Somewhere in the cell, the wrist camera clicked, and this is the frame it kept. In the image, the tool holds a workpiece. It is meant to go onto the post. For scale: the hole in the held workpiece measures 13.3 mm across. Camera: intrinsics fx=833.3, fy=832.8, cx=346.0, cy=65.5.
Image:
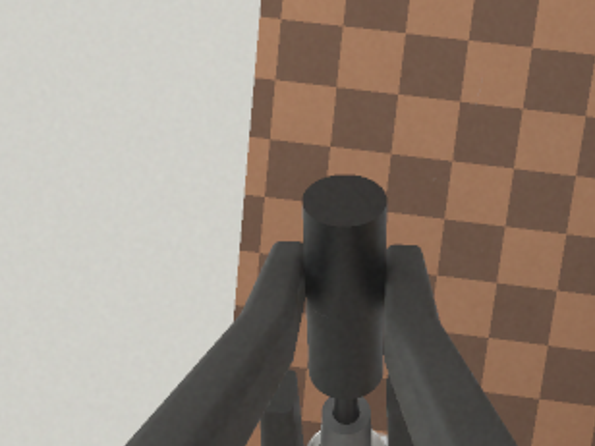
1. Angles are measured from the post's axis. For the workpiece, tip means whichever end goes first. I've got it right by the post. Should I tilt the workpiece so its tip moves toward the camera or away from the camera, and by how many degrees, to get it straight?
Tip away from the camera, 3°
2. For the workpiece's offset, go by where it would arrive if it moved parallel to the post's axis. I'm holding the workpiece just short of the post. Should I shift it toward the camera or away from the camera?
I should shift it away from the camera.
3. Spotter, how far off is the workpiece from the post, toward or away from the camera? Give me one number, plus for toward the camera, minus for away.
+2 mm
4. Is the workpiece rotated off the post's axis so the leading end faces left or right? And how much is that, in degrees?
0°
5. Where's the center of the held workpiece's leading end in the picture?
[346, 369]
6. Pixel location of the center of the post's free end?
[345, 379]
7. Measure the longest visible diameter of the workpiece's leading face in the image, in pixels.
75 px
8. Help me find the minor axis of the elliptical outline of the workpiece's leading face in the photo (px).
59 px
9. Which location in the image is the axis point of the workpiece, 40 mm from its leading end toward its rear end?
[344, 212]
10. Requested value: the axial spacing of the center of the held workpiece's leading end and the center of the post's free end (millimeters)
6 mm
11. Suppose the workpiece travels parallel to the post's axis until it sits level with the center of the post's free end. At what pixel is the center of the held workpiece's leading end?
[346, 389]
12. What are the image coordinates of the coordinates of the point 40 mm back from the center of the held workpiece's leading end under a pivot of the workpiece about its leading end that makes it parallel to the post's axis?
[344, 219]
